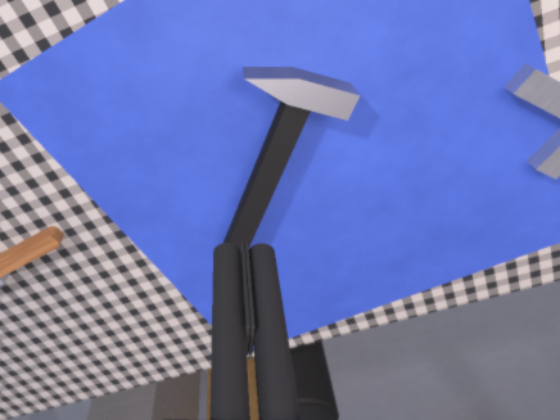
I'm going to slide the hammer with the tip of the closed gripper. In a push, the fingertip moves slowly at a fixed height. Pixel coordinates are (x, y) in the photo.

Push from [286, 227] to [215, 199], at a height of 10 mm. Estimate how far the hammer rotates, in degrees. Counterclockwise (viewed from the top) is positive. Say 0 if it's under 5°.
-24
